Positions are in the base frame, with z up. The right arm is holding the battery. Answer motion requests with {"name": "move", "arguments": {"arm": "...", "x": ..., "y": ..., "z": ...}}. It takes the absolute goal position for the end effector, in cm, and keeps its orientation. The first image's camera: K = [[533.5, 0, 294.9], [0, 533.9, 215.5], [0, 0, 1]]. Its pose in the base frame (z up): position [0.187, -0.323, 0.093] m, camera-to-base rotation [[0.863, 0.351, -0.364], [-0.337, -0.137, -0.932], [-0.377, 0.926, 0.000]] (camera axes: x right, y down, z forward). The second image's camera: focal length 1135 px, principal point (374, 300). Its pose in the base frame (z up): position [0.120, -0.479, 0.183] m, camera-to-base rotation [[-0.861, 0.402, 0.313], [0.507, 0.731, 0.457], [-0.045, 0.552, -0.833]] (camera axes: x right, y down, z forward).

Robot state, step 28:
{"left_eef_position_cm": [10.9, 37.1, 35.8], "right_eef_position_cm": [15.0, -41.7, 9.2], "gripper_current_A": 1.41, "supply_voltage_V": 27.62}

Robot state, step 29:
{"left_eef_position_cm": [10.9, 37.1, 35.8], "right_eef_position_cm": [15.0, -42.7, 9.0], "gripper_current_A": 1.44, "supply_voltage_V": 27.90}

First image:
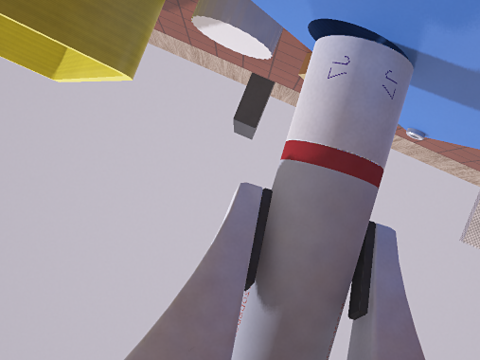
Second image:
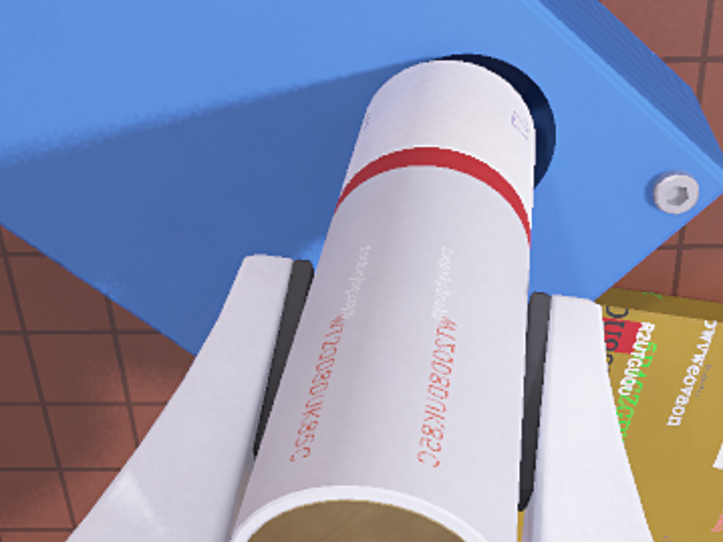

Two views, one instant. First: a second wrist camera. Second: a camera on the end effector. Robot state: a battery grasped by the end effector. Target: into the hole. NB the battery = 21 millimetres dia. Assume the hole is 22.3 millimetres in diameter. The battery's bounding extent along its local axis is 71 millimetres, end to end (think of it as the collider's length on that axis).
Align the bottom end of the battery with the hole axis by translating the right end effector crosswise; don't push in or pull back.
{"name": "move", "arguments": {"arm": "right", "x": 14.9, "y": -42.5, "z": 9.0}}
